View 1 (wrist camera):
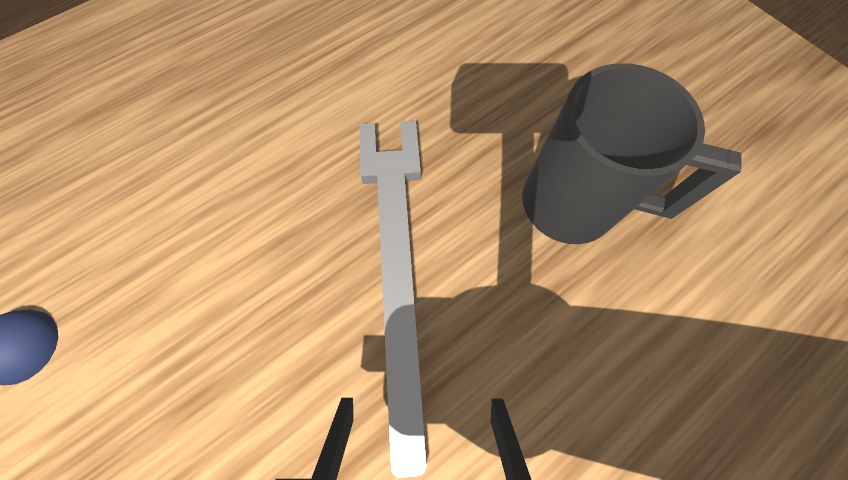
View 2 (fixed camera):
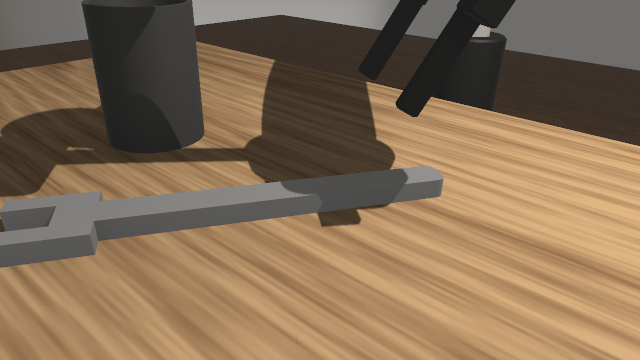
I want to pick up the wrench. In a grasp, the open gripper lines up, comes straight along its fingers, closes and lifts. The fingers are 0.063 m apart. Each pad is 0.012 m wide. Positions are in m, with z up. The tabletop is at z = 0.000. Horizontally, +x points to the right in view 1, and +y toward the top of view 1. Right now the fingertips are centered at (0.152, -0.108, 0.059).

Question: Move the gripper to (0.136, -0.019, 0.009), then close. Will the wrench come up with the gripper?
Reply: Yes.

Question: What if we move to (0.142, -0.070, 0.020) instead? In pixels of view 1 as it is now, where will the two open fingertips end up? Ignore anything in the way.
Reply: (351, 332) and (458, 333)

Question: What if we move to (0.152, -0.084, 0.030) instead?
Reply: (365, 355) and (479, 356)
